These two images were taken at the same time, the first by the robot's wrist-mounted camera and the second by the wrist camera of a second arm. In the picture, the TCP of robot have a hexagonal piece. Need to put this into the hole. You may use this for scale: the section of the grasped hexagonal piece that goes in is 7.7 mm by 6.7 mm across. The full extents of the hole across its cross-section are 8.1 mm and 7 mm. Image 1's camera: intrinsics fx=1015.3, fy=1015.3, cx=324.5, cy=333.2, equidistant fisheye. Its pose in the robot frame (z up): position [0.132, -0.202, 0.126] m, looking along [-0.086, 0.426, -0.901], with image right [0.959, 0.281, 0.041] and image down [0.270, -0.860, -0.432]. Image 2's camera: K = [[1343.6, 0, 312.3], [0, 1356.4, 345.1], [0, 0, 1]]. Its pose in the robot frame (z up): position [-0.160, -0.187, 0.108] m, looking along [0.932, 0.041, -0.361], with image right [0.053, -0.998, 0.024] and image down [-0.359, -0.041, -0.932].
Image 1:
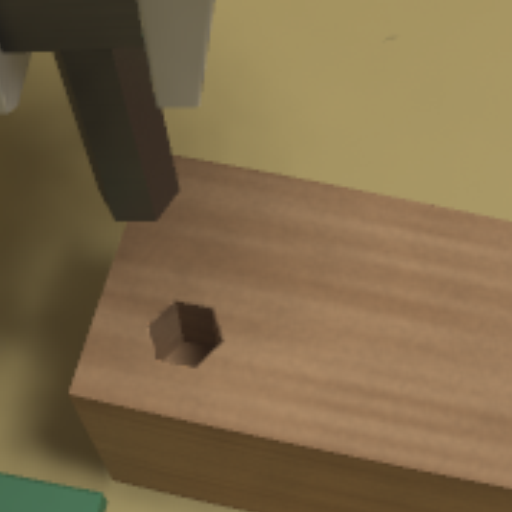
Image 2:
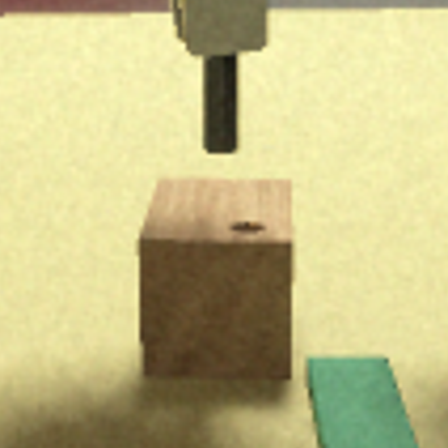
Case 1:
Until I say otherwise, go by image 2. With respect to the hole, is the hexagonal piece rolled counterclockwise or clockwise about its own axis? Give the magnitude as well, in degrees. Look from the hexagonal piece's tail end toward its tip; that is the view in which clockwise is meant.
Counterclockwise, 12°
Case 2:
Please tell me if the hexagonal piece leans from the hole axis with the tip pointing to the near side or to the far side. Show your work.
If it were straight, the hexagonal piece would be seen about 77° from end-on
It's seen about 75° from end-on
Its tail end leans 77 - 75 = 2° to the near side, so its tip points to the far side
So: Far side
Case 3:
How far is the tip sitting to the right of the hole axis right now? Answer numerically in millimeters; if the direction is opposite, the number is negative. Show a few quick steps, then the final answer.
Tip at (220, 149), hole at (247, 227)
Gap along the axis ≈ 17.2 mm
Pushed straight in, it lands at (220, 232)
Its miss has a component of 27.2 px left
Scale that way ≈ 4.85 px/mm
Offset = 27.2 / 4.85 = 5.6 mm
So: -5.6
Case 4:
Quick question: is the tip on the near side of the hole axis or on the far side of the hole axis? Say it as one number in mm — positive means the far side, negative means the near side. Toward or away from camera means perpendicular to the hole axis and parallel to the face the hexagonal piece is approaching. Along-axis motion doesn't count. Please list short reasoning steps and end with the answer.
Image 2: tip at (220, 149), hole at (247, 227)
Image 1: tip at (139, 191), hole at (184, 332)
Let g be the gap along the axis, d the offset away from image 2's camera, and s the offset to the right in image 2
s ≈ -5.6 mm
In image 2 it looks 15.3 mm out along the axis: 0.96 g + 0.28 d = 15.3
In image 1 it looks -1.8 mm across the axis (right is positive): 0.92 d - 0.4 s = -1.8
Solving: g = 17.2 mm, d = -4.4 mm
So: -4.4
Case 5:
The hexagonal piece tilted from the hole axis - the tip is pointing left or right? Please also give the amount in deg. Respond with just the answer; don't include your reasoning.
Left, 1°
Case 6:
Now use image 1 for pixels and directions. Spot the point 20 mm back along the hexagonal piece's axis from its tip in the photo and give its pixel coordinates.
(100, 49)
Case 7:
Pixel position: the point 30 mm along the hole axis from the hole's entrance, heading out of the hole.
(154, 168)
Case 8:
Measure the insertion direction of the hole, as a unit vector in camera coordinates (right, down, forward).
[-0.04, 0.43, 0.90]
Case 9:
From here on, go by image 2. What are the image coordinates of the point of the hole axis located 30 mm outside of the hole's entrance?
(248, 81)
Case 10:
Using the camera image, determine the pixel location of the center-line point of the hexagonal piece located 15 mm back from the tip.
(220, 74)
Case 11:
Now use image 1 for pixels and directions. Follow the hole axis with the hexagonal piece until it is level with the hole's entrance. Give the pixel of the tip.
(158, 279)
